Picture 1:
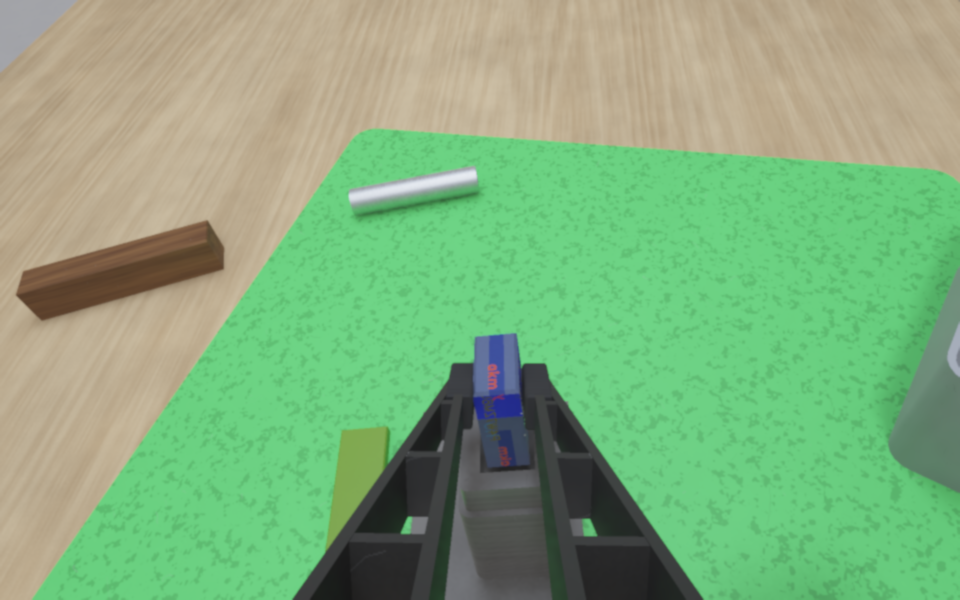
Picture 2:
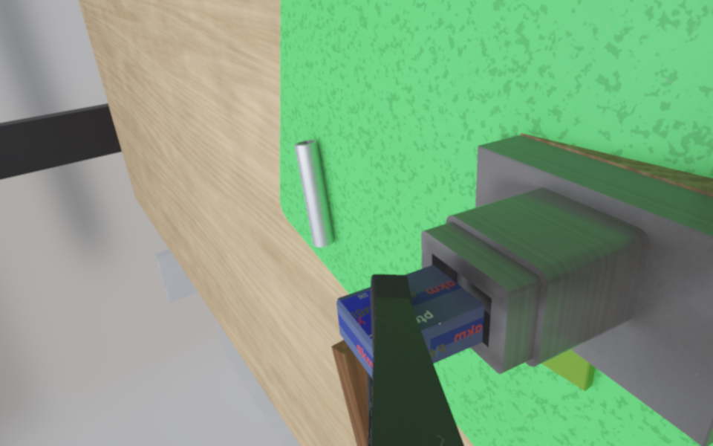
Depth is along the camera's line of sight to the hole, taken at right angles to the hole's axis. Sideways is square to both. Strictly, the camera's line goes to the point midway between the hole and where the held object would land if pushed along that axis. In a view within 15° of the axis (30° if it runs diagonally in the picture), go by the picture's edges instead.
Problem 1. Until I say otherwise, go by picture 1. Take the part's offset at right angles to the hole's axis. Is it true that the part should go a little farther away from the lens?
Yes

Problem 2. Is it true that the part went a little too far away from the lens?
No
